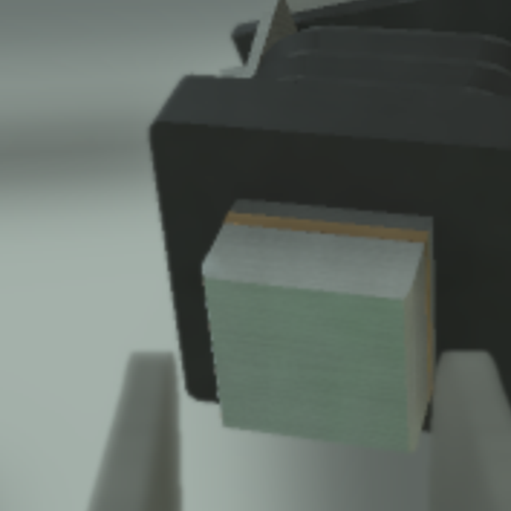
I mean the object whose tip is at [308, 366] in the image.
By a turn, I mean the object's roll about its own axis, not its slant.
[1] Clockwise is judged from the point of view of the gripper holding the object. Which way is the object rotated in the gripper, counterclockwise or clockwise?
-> Counterclockwise
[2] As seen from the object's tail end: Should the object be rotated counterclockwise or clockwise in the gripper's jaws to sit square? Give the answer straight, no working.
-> Clockwise
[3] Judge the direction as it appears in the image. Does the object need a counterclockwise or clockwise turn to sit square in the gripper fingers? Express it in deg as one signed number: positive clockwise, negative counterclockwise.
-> -16
